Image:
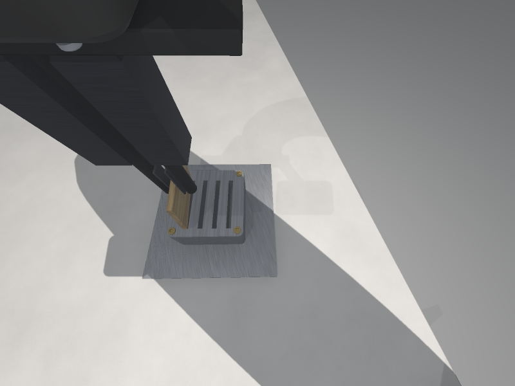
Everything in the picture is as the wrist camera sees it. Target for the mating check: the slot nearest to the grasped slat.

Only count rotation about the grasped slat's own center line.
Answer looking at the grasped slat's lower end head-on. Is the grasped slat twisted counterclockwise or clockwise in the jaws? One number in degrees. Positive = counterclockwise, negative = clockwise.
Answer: -3
